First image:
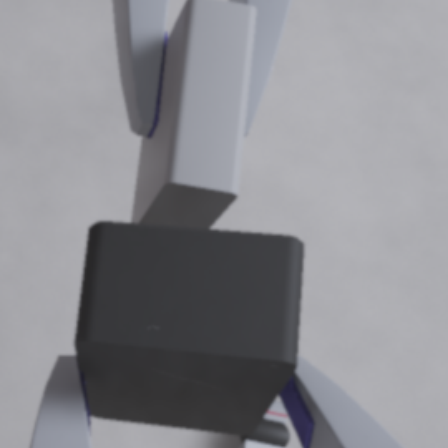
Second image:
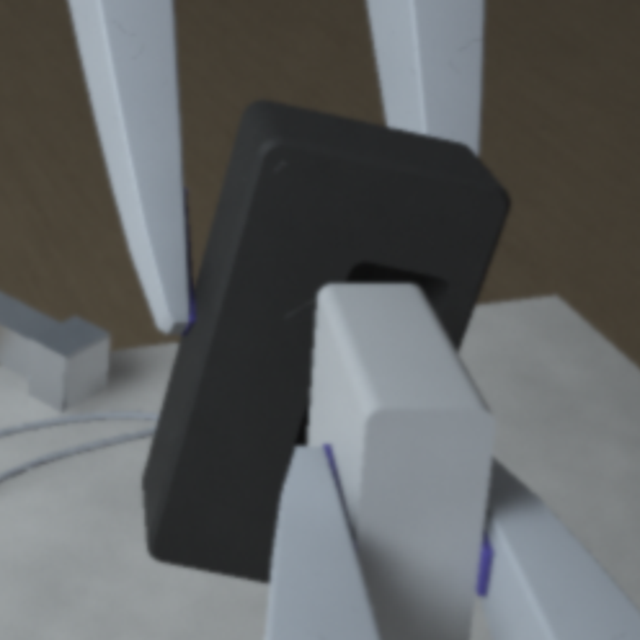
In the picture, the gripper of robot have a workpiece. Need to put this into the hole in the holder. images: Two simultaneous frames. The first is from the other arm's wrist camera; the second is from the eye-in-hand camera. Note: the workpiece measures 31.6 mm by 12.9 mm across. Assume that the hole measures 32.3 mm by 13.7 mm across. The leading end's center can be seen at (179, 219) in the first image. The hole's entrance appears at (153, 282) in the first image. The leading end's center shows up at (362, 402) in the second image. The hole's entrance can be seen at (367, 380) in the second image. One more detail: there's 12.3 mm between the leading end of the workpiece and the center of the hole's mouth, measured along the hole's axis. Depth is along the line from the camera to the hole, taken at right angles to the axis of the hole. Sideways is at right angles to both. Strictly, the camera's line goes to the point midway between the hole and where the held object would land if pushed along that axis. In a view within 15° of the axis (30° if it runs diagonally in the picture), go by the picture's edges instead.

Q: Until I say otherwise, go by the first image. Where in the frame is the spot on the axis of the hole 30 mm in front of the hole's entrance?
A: (169, 136)
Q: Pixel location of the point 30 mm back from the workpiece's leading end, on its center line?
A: (195, 75)
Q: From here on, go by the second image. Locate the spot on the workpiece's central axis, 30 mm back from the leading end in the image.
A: (406, 517)
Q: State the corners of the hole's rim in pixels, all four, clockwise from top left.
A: (353, 258), (454, 280), (380, 493), (284, 474)
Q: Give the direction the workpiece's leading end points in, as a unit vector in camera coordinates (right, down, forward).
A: [0.04, -0.39, 0.92]
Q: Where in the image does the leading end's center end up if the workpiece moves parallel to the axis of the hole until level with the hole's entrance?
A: (346, 362)
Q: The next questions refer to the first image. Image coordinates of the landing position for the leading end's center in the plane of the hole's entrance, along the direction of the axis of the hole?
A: (172, 281)
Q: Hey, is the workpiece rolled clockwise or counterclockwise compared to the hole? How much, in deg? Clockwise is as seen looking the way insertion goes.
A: Counterclockwise, 13°
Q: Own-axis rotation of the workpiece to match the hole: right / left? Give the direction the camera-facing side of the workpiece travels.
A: Left
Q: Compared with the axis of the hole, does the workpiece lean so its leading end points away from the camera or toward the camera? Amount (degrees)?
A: Away, 1°
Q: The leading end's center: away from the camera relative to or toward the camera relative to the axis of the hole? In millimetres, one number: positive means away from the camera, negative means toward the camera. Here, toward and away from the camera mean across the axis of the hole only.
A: -2
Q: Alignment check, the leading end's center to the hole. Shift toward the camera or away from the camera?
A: Away
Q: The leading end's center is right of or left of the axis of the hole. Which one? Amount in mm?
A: Right, 3 mm
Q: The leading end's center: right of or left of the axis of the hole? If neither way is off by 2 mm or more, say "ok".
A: Right
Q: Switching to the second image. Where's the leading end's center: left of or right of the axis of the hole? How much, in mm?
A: Left, 2 mm
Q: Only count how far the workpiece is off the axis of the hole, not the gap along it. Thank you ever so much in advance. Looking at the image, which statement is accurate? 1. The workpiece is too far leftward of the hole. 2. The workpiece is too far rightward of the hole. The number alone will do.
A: 1
